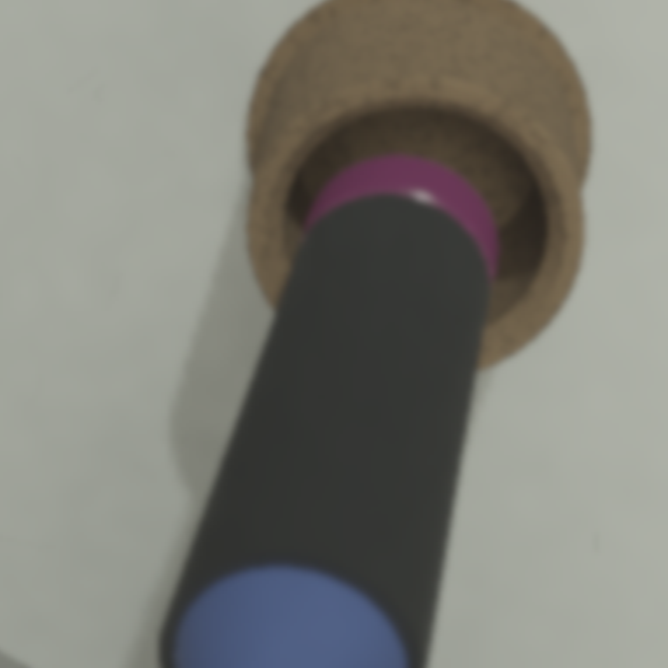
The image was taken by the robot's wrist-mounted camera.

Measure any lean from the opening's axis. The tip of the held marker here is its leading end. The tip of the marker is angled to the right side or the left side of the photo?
It is angled to the right side.
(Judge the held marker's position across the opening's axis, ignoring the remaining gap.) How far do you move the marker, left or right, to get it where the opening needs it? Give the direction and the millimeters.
1 mm right
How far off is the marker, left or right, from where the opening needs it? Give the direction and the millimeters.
1 mm left
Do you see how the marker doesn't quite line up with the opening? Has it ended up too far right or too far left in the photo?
It's ended up too far left.
